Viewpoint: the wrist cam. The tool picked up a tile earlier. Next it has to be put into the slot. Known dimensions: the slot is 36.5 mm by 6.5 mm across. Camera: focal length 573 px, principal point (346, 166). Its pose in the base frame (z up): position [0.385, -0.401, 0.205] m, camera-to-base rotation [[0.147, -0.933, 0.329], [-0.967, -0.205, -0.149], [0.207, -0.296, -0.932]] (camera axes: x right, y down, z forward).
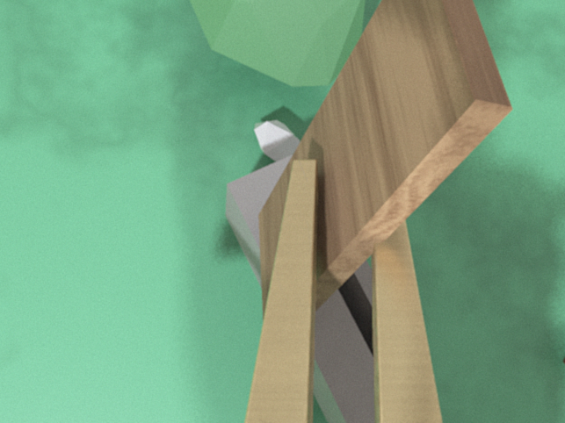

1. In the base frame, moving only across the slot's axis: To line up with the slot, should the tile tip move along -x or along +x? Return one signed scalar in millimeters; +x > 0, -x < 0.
-5
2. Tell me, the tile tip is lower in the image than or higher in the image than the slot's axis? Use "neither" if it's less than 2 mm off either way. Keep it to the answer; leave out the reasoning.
higher
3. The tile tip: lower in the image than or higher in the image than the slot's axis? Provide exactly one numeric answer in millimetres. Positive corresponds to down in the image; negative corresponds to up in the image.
-9
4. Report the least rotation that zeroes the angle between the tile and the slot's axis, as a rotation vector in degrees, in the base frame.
[-9, -19, 0]
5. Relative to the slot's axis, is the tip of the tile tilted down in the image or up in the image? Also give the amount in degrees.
down, 18°
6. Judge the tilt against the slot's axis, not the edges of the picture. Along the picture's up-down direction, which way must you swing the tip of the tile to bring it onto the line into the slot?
Upward
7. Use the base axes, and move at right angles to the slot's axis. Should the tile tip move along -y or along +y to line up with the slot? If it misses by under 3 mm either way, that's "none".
-y
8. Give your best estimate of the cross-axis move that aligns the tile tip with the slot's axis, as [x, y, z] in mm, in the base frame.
[-4.7, -27.3, 0.0]
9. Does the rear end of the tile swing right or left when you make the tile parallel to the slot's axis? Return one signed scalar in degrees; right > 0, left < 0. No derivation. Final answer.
-12
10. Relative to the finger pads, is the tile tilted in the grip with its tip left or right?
left
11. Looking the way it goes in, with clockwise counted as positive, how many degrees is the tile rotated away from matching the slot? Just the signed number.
+27
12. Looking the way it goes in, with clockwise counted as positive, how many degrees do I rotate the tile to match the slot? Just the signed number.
-27
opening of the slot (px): (361, 310)
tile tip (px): (271, 274)
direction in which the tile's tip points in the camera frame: [-0.39, 0.55, 0.74]
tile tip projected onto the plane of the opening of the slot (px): (269, 277)
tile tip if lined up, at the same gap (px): (366, 309)
